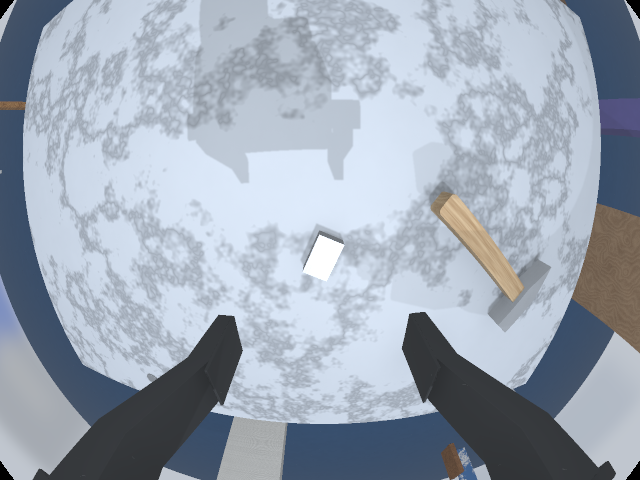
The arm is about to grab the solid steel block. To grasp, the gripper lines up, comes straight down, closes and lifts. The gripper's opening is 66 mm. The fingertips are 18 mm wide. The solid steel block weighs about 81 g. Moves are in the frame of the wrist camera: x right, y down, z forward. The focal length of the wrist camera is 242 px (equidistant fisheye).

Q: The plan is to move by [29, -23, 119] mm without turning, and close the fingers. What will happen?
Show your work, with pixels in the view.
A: Open fingertips: [316, 257] and [391, 255]
Their height above the table: 5 mm
Way in: a finger hits the solid steel block at [315, 270].
Answer: A finger hits the solid steel block on the way in.
